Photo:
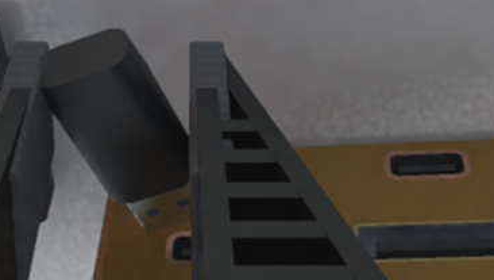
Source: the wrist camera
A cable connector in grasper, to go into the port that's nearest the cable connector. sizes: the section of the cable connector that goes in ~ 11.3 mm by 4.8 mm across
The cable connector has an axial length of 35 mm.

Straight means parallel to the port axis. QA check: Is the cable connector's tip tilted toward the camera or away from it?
The tip is tilted 7° away from the camera.
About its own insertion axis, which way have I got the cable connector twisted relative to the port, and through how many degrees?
Counterclockwise, through 5 degrees.
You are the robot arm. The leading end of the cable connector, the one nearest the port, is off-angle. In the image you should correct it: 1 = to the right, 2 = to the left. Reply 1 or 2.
2
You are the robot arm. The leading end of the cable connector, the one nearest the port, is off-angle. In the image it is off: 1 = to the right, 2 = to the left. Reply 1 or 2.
1
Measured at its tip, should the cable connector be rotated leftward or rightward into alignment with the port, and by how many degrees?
Leftward, 16°
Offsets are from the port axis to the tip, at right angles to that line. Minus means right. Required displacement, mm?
-4 mm
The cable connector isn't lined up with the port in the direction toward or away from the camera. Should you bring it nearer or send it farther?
Nearer
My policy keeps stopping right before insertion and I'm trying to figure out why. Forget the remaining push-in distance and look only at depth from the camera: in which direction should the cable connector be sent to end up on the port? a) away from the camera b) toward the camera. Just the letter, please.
b
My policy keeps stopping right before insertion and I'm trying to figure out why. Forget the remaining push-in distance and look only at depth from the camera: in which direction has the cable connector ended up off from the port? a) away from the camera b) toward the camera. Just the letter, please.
a
